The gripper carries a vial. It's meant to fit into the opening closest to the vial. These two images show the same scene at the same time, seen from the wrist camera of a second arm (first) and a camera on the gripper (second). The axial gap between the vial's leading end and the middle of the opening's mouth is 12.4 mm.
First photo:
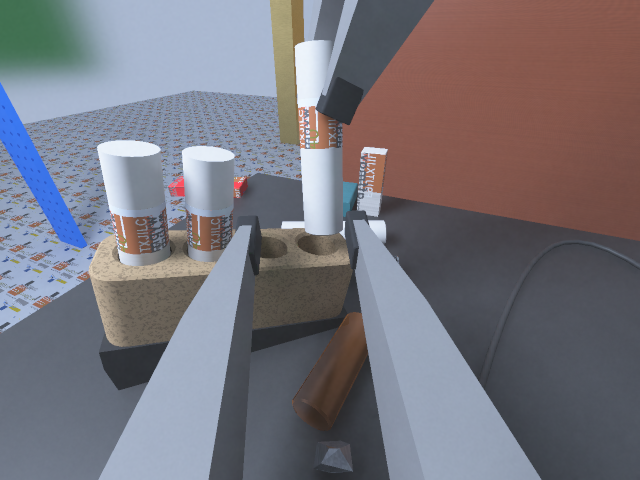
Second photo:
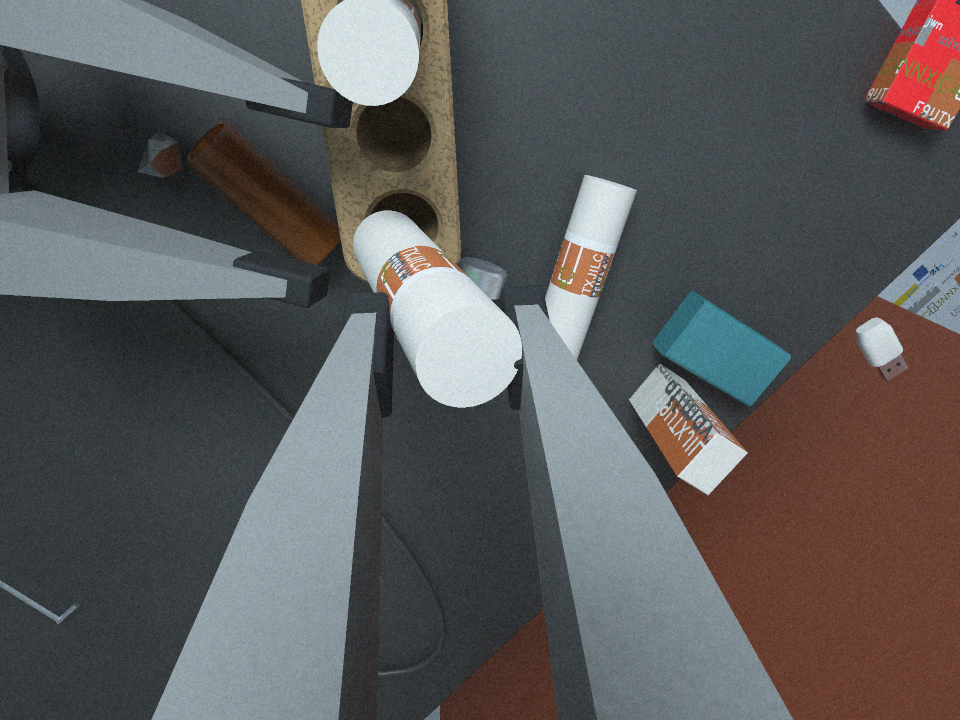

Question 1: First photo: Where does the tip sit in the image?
[324, 230]
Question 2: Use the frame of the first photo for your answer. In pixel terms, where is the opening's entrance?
[317, 242]
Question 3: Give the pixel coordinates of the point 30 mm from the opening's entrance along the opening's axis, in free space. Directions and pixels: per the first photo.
[325, 200]
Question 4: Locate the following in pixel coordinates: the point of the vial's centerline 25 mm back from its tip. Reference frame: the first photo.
[322, 189]
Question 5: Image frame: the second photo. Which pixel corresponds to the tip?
[387, 243]
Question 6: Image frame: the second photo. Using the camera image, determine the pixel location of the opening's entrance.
[403, 228]
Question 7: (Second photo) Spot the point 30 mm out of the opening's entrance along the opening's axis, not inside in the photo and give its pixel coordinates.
[400, 263]
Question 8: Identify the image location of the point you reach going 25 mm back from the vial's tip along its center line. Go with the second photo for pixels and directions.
[401, 263]
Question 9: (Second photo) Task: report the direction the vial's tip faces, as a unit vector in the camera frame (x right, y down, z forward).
[-0.31, -0.39, 0.87]
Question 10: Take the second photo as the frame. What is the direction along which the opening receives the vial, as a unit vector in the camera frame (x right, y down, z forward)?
[-0.07, -0.53, 0.84]
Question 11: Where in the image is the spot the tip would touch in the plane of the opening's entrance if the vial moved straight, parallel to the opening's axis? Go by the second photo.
[388, 230]
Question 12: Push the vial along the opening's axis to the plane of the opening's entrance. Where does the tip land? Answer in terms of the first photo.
[320, 247]
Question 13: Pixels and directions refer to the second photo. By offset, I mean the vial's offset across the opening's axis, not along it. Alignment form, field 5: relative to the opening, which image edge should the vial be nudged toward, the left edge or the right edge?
Right edge
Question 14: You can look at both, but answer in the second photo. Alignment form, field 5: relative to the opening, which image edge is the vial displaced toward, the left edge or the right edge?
Left edge
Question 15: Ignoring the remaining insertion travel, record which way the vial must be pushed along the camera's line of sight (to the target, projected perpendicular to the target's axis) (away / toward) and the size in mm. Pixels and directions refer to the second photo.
Toward, 1 mm
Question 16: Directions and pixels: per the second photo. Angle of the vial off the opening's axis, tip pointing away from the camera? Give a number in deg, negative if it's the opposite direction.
10
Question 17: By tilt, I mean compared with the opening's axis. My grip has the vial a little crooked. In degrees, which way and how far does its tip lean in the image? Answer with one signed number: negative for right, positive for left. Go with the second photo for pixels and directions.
12°
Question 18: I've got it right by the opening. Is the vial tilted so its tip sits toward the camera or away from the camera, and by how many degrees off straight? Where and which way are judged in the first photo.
Tip toward the camera, 10°
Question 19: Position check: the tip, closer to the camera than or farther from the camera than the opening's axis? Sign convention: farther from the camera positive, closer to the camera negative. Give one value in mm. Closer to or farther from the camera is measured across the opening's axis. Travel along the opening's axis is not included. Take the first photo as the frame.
-5
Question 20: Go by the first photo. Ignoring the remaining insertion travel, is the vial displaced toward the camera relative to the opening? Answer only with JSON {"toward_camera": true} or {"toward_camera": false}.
{"toward_camera": true}
